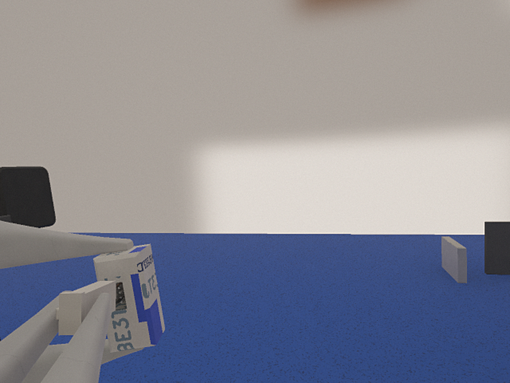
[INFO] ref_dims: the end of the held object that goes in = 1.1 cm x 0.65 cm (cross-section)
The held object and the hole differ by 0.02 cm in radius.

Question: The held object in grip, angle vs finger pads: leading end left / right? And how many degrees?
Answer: Right, 3.8°
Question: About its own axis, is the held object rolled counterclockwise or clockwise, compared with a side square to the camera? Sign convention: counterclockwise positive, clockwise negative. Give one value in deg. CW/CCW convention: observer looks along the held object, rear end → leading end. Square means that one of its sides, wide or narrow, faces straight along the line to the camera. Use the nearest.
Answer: -24.7
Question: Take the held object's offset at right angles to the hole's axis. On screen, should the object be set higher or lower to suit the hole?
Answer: lower
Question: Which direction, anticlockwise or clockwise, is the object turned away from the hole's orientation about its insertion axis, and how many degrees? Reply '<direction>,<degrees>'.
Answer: clockwise,6.8
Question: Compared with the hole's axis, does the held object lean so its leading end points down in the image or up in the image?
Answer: Down
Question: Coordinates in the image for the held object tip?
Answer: [107, 295]
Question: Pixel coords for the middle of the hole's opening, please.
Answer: [116, 296]
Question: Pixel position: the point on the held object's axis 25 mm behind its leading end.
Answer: [70, 313]
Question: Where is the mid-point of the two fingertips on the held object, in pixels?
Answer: [89, 299]
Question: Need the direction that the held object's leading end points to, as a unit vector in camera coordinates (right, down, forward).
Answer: [0.02, 0.08, 1.00]
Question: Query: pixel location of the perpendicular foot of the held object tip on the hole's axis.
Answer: [109, 303]
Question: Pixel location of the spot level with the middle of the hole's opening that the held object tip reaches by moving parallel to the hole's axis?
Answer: [114, 289]
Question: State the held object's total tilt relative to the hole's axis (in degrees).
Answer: 8.3°
